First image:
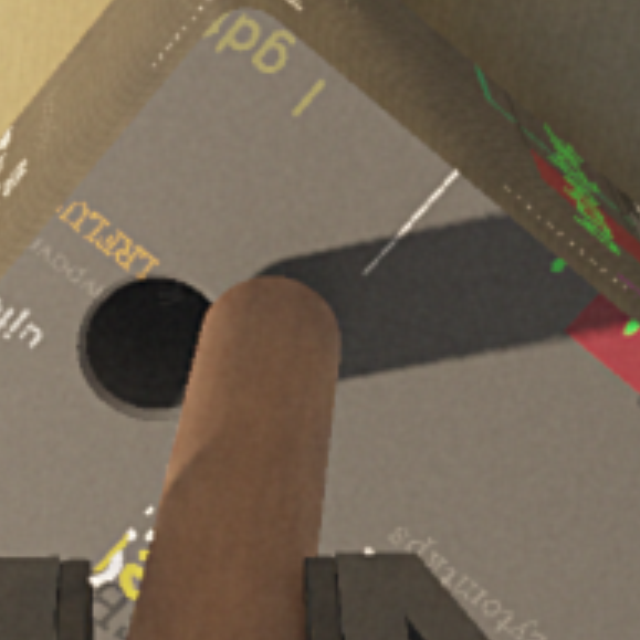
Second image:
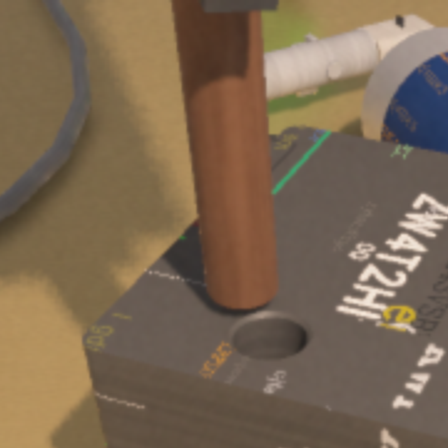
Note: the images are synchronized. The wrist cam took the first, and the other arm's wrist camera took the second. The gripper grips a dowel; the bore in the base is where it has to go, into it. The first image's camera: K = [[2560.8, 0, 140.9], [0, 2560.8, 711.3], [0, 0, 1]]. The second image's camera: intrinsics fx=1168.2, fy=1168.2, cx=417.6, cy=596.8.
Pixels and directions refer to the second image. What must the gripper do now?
Swing the dowel's tail end 5° away from the camera, pivoting on its leading end. Move the dowel 3 mm right and 7 mm toward the camera. Then slide it straight in.
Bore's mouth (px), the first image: (156, 347)
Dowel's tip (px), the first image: (270, 343)
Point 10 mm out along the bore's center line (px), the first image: (155, 408)
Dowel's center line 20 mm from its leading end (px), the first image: (248, 471)
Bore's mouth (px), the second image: (269, 335)
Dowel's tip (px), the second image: (242, 285)
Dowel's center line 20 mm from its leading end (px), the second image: (228, 135)
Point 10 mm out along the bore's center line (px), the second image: (263, 261)
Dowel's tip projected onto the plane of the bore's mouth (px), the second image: (244, 304)
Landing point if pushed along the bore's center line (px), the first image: (269, 327)

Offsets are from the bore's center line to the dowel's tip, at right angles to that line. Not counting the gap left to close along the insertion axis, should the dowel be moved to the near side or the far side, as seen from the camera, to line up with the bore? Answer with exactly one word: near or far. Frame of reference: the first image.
far
